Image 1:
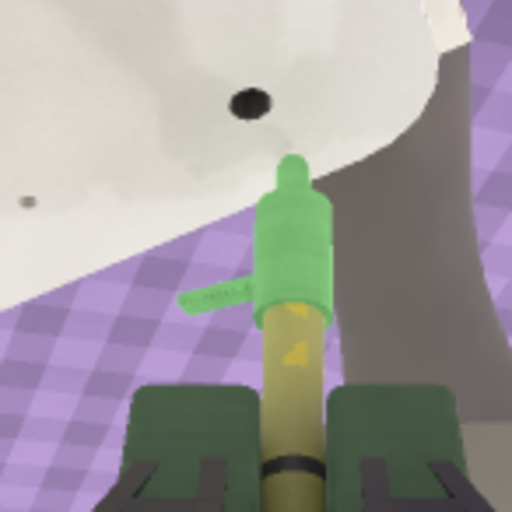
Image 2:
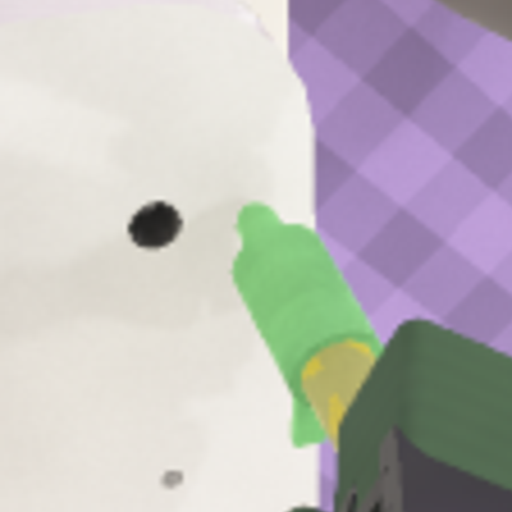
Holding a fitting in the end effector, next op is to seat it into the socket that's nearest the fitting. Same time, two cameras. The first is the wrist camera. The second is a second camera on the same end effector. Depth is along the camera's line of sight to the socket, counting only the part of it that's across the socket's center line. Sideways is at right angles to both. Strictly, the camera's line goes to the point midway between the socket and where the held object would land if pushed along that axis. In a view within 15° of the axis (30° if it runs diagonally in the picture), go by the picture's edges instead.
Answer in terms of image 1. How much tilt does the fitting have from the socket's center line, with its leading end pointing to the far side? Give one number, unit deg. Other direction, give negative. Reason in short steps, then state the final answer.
If it were straight, the fitting would be seen about 46° from end-on
It's seen about 52° from end-on
Its back end leans 52 - 46 = 6° to the far side, so its leading end points to the near side
So: -6

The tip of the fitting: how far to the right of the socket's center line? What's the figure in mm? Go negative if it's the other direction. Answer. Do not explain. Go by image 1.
3.4

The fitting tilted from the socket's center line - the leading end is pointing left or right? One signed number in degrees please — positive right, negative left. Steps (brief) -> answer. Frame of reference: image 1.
Leading end at [293, 160]
30 mm back along its center line: [293, 419]
If it were straight, that would be at [335, 397]
The difference has a component of 44.9 px left
At about 10.97 px/mm, that's 44.9 / 10.97 = 4.1 mm
Its back end leans asin(4.1 / 30) = 8° that way, so its leading end points right
So: 8

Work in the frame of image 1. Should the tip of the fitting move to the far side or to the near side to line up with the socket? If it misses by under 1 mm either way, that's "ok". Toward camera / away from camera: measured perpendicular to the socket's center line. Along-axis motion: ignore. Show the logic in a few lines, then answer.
Image 1: leading end at [293, 160], socket at [250, 104]
Image 2: leading end at [251, 213], socket at [155, 225]
Let g be the gap along the axis, d the offset away from image 1's camera, and s the offset to the right in image 1
s ≈ 3.4 mm
In image 1 it looks 6.4 mm out along the axis: 0.69 g + 0.72 d - 0.01 s = 6.4
In image 2 it looks 7.5 mm across the axis (right is positive): 0.78 d + 0.62 s = 7.5
Solving: g = 2.1 mm, d = 6.9 mm
So: near side

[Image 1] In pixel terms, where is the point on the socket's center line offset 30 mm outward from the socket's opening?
[286, 339]

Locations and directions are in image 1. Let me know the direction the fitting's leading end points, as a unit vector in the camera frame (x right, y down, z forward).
[0.00, -0.82, 0.58]

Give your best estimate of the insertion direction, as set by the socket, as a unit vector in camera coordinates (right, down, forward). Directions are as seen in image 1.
[-0.13, -0.74, 0.66]

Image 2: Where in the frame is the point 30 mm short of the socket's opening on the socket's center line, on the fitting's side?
[261, 440]

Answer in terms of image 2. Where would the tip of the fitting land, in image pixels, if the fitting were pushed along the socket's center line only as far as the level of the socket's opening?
[244, 200]

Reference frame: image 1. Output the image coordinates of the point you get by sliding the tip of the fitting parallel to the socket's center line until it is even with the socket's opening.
[290, 145]

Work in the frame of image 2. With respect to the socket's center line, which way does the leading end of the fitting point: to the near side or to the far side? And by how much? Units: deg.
near side, 10°

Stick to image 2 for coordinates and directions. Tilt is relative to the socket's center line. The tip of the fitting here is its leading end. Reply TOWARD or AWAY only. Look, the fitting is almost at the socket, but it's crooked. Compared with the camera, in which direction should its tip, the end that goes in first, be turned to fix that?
AWAY
